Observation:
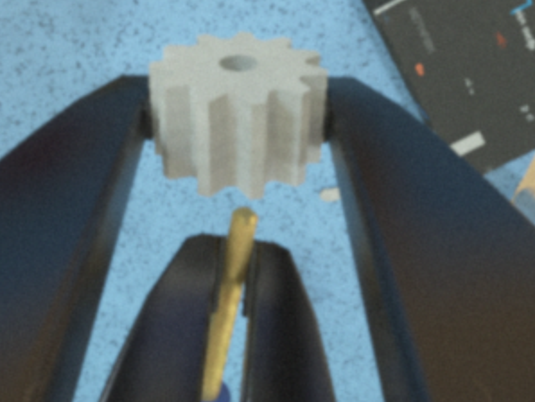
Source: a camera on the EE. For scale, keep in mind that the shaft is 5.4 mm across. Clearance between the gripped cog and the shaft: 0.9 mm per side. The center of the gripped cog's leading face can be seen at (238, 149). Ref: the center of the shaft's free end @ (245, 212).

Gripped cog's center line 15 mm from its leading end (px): (238, 77)
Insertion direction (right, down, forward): [-0.17, 0.89, 0.41]
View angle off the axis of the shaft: 52 degrees
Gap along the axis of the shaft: 14.4 mm
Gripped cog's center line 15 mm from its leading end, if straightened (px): (251, 78)
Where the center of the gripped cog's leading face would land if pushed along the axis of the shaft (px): (226, 209)

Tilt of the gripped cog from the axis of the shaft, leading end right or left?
Right

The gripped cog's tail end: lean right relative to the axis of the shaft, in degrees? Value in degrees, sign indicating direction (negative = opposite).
-9
